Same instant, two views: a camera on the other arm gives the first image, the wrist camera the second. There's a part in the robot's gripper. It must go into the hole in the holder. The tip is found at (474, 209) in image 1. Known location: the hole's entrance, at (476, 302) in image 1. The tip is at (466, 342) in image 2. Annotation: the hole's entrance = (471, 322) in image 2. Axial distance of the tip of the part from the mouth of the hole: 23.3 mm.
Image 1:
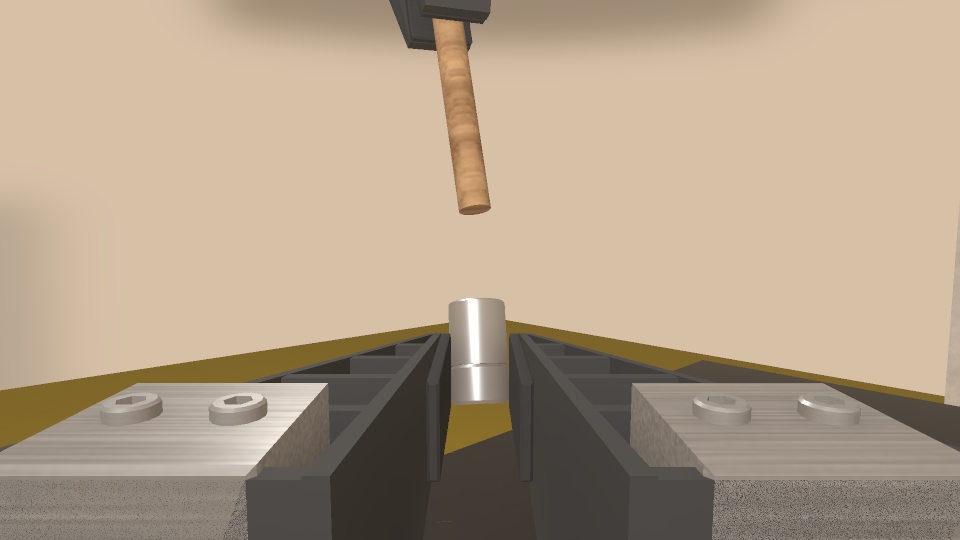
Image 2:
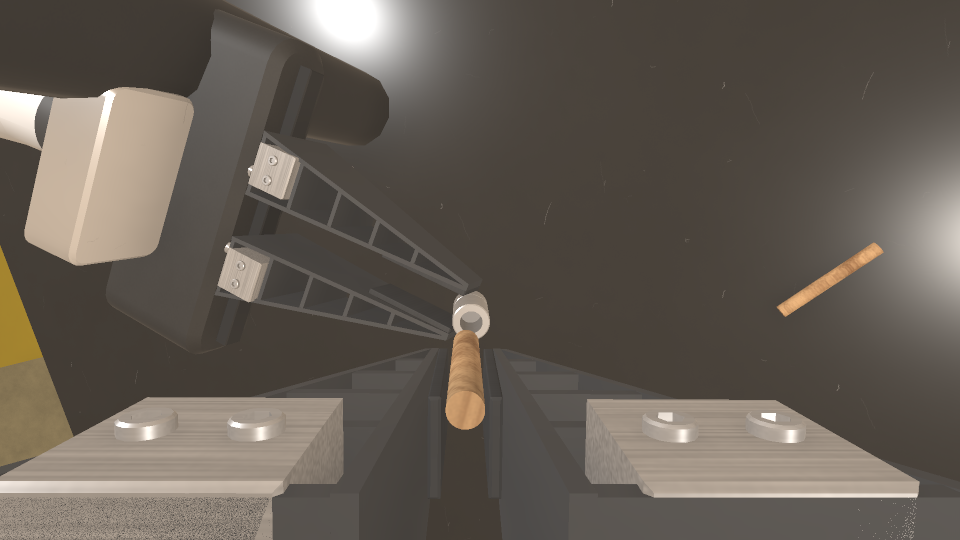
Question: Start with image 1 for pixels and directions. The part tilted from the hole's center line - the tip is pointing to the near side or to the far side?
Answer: Far side

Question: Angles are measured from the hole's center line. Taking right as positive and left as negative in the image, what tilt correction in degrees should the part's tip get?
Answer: -5.4°

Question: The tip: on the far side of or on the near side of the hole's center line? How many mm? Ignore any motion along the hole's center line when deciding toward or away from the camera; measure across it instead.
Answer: Near side, 2 mm

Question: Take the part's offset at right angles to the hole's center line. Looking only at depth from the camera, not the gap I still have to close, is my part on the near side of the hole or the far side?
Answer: It's on the near side.
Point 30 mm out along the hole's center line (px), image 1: (471, 187)
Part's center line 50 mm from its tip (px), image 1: (449, 32)
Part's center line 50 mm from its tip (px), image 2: (465, 387)
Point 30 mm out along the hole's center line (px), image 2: (472, 349)
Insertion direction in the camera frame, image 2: [-0.03, -0.18, 0.98]
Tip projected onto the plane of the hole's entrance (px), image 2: (465, 322)
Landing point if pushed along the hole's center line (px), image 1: (479, 301)
